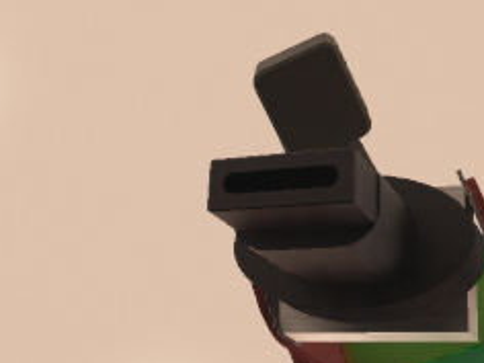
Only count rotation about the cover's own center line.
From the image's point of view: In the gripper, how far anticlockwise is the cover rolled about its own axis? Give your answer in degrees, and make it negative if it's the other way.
-21

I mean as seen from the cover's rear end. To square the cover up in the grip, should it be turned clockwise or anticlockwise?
clockwise

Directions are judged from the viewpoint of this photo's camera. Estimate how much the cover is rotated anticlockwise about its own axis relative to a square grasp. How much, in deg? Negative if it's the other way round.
-21
